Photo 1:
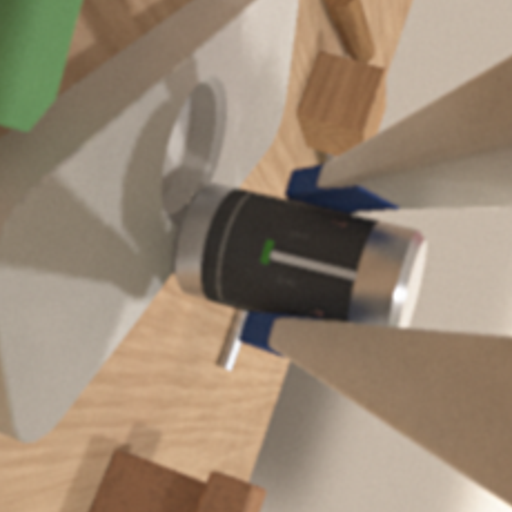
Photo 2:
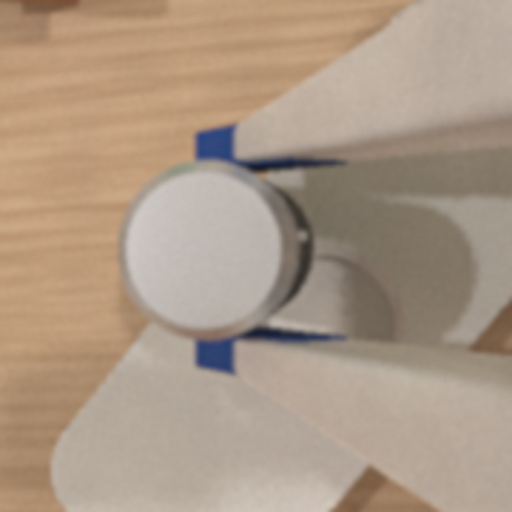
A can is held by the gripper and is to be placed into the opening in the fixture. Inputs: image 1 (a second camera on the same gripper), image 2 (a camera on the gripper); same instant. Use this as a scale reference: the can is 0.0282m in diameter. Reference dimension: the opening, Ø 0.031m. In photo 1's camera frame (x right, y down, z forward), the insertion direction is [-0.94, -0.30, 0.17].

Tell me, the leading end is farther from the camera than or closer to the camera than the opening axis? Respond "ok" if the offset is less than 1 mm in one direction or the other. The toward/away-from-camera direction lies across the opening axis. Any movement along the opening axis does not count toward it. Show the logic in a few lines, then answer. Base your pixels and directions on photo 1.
Leading end at [196, 237], opening at [196, 151]
Gap along the axis ≈ 2.5 mm
Pushed straight in, it lands at [186, 234]
Its miss has a component of 14.9 px farther from the camera
Scale that way ≈ 1.4 px/mm
Offset = 14.9 / 1.4 = 10.6 mm
Answer: Farther
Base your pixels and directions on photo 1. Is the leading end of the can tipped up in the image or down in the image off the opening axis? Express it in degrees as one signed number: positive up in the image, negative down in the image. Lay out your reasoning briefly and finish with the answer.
Leading end at [196, 237]
50 mm back along its center line: [395, 288]
If it were straight, that would be at [393, 301]
The difference has a component of 14.2 px up in the image
At about 4.36 px/mm, that's 14.2 / 4.36 = 3.3 mm
Its tail end leans asin(3.3 / 50) = 4° that way, so its leading end points down in the image
Answer: -4
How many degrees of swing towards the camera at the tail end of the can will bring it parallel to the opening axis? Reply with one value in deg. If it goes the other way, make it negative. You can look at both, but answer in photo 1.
-5
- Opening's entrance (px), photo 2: [320, 328]
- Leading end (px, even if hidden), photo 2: [249, 248]
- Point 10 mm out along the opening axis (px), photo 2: [312, 330]
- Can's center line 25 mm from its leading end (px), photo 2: [231, 249]
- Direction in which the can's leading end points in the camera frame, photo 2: [0.14, 0.00, 0.99]
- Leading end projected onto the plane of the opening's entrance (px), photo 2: [251, 249]
